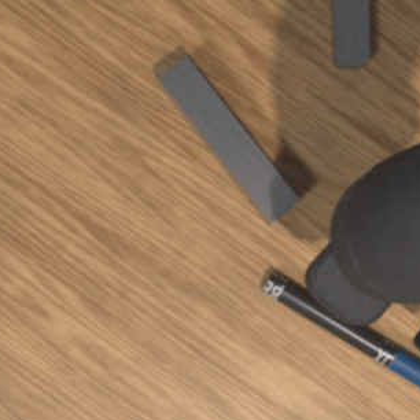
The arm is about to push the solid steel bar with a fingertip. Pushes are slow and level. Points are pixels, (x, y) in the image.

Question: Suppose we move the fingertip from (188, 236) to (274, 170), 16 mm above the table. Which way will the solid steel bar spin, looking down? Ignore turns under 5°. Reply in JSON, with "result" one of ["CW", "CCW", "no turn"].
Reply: {"result": "CCW"}
